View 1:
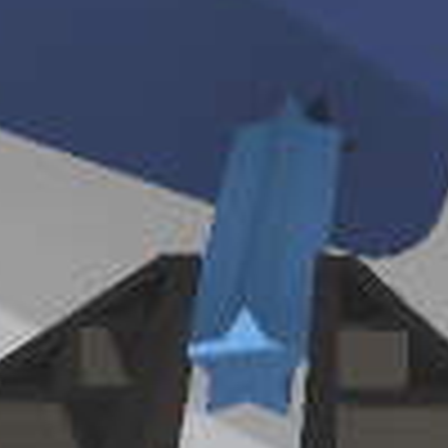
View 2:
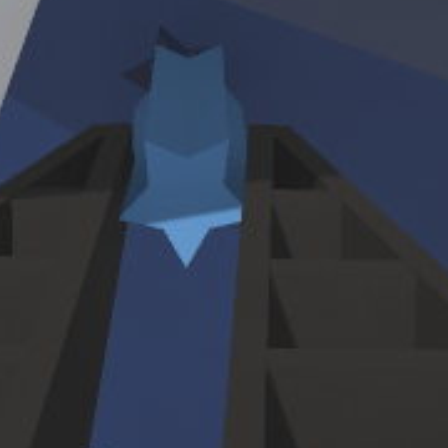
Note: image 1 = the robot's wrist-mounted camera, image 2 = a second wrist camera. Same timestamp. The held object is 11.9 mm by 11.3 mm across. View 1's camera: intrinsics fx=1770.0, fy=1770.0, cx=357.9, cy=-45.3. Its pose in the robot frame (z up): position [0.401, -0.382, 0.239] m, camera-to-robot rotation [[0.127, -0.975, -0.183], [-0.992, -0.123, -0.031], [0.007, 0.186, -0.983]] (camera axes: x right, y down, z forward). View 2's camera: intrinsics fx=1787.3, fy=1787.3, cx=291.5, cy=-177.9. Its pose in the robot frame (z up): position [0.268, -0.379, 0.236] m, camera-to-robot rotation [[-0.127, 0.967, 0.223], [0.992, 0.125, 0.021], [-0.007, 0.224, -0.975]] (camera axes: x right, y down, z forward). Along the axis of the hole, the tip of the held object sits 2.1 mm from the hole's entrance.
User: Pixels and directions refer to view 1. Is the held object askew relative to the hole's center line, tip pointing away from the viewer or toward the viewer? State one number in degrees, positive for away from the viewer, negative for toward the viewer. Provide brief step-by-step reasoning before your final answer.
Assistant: If it were straight, the held object would be seen about 17° from end-on
It's seen about 27° from end-on
Its back end leans 27 - 17 = 10° away from the viewer, so its tip points toward the viewer
=> -10
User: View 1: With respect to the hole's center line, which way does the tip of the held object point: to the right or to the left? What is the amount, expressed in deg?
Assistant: Right, 3 degrees
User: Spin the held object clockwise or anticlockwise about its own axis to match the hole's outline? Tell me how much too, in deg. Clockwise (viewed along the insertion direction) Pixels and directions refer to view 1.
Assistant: Clockwise, 20 degrees
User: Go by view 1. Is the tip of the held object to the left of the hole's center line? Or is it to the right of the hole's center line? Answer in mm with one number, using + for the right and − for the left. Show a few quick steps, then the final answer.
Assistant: Tip at (290, 144), hole at (304, 143)
Gap along the axis ≈ 2.1 mm
Pushed straight in, it lands at (291, 138)
Its miss has a component of 13.7 px to the left
Scale that way ≈ 8.81 px/mm
Offset = 13.7 / 8.81 = 1.6 mm
=> -1.6
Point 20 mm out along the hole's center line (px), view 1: (300, 200)
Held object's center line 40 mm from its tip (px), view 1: (251, 338)
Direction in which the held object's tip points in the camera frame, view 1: [0.05, -0.34, 0.94]
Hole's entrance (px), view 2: (176, 77)
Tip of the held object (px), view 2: (188, 88)
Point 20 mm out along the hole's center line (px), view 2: (162, 148)
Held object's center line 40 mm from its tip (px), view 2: (186, 182)
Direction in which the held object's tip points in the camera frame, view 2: [-0.05, -0.06, 1.00]
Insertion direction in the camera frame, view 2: [0.01, -0.22, 0.97]
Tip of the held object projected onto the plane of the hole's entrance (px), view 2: (189, 82)
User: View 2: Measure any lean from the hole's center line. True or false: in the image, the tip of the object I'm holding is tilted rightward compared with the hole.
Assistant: False
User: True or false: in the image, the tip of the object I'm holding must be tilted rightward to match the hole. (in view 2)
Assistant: True
